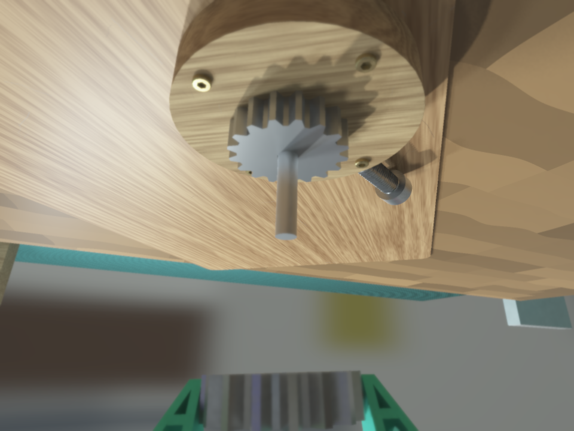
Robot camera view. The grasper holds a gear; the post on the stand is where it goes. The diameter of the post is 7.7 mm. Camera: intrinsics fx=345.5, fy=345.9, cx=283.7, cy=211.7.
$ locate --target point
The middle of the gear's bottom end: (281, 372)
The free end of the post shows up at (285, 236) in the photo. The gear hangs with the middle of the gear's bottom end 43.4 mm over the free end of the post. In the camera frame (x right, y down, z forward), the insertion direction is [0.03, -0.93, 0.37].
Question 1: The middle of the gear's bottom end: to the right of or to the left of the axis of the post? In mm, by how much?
left, 0.2 mm
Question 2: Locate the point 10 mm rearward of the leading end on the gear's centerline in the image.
(282, 411)
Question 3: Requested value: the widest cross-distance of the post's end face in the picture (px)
22 px
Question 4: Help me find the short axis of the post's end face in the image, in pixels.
7 px
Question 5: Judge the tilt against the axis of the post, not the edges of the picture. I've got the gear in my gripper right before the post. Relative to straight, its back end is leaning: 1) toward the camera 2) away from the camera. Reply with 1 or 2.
1
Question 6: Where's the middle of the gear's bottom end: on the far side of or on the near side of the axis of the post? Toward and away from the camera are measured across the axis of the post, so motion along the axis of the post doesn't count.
near side
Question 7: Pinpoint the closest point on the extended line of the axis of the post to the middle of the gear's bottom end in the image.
(282, 372)
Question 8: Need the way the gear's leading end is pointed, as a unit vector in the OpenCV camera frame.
[-0.03, -0.91, 0.42]
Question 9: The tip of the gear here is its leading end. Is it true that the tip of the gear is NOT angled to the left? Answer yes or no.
no
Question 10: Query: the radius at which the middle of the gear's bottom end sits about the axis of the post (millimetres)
2.6 mm
